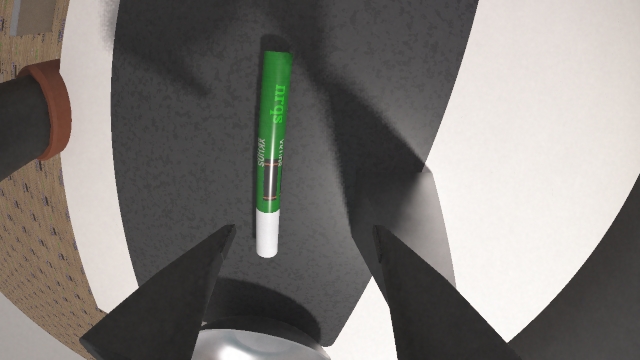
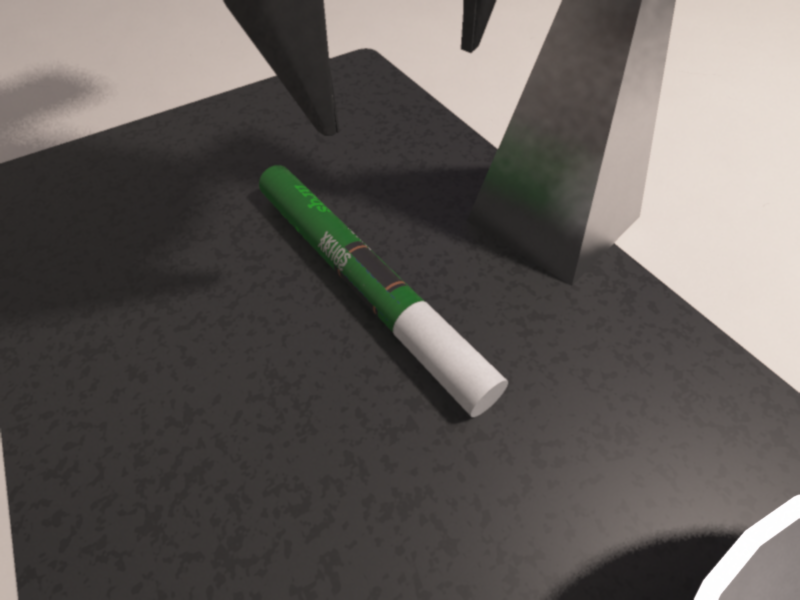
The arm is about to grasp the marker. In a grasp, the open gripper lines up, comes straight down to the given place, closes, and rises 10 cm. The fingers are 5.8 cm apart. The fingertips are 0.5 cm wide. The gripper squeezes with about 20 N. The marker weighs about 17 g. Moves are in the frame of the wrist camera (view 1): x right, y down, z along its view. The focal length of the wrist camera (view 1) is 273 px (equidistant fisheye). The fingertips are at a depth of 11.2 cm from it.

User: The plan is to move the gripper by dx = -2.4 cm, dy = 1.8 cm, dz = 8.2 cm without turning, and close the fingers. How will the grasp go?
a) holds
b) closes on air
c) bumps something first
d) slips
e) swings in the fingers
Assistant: a

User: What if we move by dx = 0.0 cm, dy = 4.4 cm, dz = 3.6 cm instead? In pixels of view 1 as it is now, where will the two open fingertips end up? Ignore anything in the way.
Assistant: [258, 289] and [358, 291]

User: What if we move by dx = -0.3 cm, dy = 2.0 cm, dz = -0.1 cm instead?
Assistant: [231, 270] and [364, 273]

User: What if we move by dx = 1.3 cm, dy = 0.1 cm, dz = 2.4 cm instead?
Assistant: [273, 221] and [387, 220]

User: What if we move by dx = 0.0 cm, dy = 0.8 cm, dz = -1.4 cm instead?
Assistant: [226, 254] and [378, 256]

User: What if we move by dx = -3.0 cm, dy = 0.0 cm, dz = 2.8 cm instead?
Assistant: [200, 217] and [303, 219]

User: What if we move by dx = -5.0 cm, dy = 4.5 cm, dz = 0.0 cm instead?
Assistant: [153, 306] and [258, 322]

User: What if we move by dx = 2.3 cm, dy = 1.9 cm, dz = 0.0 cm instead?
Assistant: [288, 271] and [420, 268]

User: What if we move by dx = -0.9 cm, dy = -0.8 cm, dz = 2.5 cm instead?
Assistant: [233, 204] and [345, 204]
